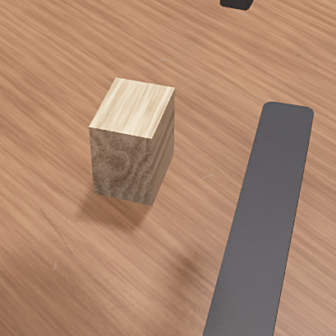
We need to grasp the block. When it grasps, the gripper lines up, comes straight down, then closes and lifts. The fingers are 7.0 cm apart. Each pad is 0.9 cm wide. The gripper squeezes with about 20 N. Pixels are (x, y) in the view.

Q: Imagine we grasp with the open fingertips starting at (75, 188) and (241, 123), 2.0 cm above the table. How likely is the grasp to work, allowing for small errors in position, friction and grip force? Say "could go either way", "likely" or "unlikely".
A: unlikely
